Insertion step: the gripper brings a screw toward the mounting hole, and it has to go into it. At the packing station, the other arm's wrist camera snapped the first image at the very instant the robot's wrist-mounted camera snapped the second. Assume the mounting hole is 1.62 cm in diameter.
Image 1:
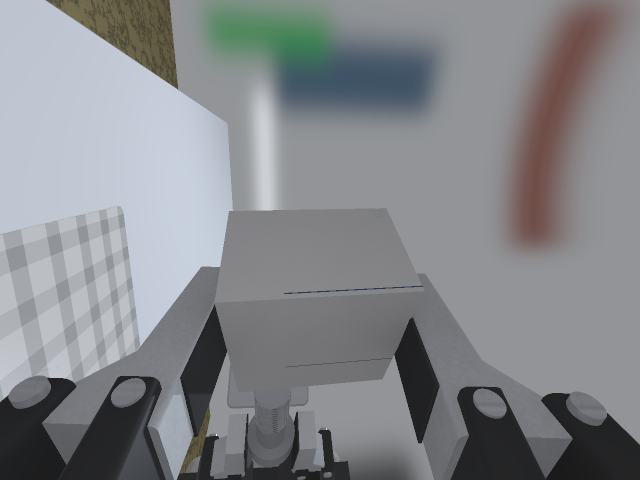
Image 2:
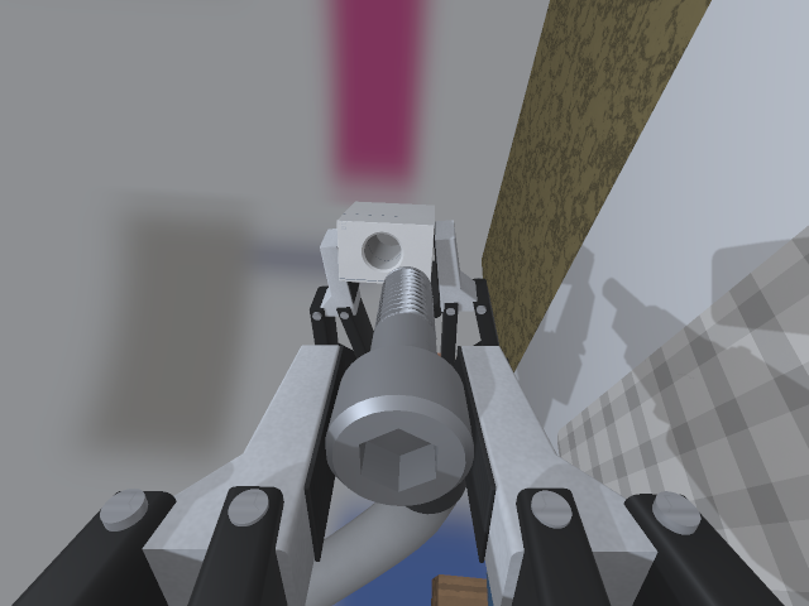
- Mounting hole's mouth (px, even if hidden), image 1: (310, 338)
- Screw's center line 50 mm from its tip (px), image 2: (401, 392)

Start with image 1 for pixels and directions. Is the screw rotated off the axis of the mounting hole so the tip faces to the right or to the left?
Right
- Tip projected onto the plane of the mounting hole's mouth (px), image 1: (268, 331)
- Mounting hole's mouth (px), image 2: (382, 252)
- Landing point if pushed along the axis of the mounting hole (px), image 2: (413, 246)
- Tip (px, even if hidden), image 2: (406, 288)
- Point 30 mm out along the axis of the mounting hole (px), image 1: (306, 379)

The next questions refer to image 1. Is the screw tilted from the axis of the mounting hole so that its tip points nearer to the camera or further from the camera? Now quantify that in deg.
Further, 1°
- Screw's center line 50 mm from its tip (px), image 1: (271, 430)
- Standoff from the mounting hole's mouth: 45 mm
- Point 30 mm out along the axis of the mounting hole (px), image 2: (372, 278)

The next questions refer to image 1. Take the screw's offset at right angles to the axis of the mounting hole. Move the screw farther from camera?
No
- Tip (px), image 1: (272, 388)

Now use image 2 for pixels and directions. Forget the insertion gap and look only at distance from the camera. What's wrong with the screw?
Too close to the camera.

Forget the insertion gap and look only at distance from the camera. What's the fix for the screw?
Move it away from the camera.
